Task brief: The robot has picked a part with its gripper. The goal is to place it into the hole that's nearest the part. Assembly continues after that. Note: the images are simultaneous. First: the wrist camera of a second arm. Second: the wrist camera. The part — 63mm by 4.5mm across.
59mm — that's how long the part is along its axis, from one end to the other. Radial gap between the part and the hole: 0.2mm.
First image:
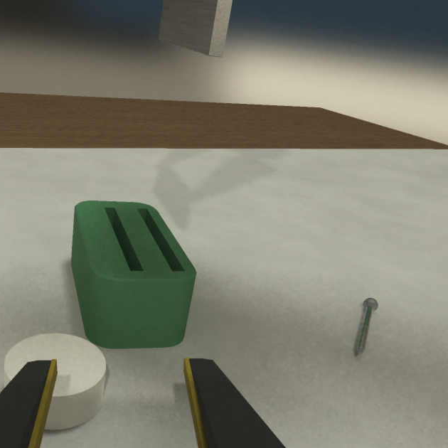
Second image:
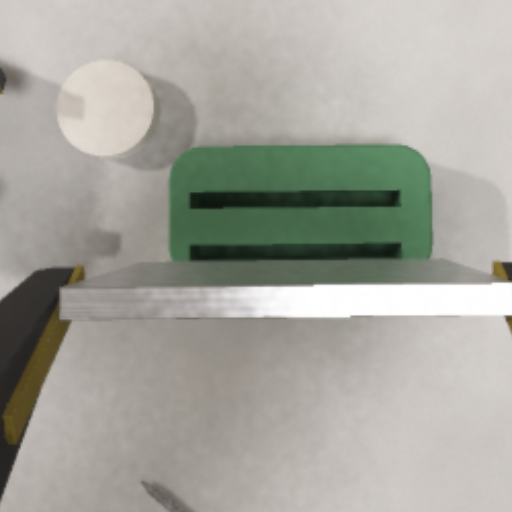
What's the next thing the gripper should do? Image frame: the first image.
It's lined up and straight, so push it straight in.
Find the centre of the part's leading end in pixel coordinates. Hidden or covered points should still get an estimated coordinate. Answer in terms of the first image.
[185, 47]
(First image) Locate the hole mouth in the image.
[157, 235]
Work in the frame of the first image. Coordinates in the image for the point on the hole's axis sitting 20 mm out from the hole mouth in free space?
[164, 190]
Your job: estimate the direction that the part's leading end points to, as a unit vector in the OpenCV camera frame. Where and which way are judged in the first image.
[-0.11, 0.88, 0.45]
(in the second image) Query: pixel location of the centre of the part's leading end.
[292, 270]
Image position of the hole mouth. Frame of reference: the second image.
[295, 252]
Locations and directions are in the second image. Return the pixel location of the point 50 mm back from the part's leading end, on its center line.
[288, 295]
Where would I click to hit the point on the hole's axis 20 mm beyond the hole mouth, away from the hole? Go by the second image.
[295, 256]
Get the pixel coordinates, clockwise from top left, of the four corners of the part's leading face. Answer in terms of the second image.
[142, 261], [442, 258], [443, 280], [142, 283]
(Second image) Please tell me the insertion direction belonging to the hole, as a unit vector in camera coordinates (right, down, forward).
[-0.01, 0.11, 0.99]
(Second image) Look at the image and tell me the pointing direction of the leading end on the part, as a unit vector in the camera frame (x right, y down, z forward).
[-0.01, 0.11, 0.99]
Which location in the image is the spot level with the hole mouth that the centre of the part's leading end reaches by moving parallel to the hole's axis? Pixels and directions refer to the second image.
[295, 252]
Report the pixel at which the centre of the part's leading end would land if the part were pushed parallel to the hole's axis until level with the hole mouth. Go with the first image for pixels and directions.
[157, 235]
